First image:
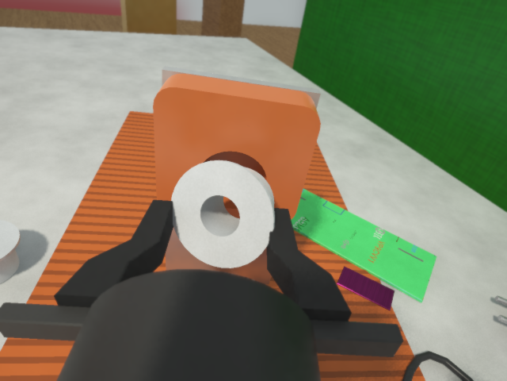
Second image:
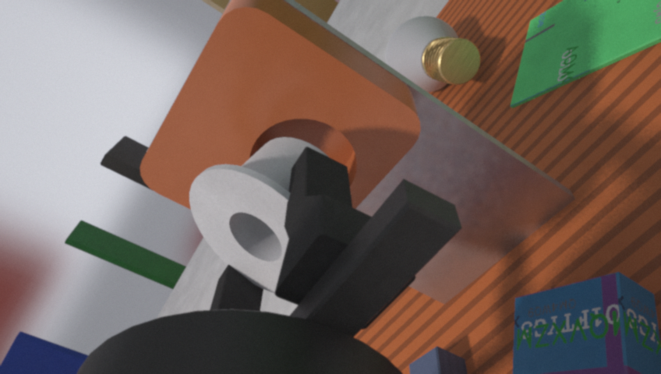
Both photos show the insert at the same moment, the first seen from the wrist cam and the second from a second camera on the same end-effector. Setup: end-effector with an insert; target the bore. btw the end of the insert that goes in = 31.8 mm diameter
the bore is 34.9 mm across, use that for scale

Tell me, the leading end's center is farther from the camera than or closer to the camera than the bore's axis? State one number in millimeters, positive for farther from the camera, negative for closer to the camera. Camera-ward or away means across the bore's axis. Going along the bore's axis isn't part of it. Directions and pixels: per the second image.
-5.2
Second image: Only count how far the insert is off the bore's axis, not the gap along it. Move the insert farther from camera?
Yes
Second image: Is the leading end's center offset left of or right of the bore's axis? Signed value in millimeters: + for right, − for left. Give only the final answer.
0.5
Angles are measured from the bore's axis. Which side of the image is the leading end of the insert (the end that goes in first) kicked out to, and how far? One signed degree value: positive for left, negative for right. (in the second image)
-27.5°
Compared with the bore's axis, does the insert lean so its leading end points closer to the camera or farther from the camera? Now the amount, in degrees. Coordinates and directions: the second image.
8.3° closer
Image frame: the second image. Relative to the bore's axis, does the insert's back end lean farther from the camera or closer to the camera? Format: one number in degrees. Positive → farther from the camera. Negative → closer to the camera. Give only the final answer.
8.3
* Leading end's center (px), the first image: [240, 201]
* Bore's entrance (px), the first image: [231, 181]
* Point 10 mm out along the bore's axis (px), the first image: [230, 193]
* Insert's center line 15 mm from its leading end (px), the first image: [228, 209]
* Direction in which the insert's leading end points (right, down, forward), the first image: [0.29, -0.20, 0.94]
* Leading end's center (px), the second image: [303, 184]
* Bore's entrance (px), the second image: [303, 166]
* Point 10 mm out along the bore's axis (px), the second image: [301, 184]
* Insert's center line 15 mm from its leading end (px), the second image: [274, 216]
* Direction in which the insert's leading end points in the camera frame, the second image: [0.48, -0.58, 0.66]
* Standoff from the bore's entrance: 17.0 mm
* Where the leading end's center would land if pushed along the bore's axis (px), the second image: [306, 152]
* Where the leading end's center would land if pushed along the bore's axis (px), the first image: [241, 179]
